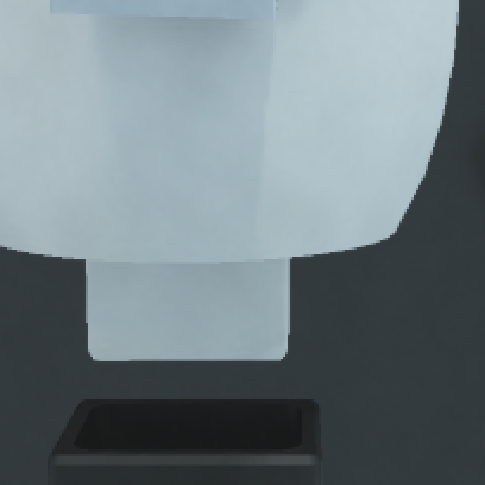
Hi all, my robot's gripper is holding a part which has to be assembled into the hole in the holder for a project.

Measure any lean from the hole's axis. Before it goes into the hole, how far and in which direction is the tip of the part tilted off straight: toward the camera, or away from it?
3° away from the camera
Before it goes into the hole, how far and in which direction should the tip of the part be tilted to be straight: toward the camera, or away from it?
3° toward the camera
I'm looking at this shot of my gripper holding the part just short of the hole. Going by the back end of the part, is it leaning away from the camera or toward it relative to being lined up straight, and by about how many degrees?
Toward the camera, 3°
